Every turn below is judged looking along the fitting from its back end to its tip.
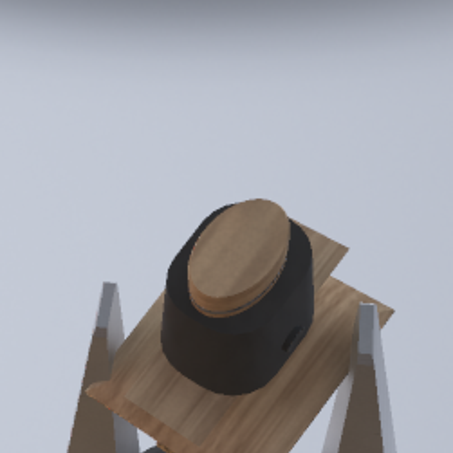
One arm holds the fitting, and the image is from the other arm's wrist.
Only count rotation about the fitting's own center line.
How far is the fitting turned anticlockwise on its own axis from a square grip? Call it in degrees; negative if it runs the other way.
28

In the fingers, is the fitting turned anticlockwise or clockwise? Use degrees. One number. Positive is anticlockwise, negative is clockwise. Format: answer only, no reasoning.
28
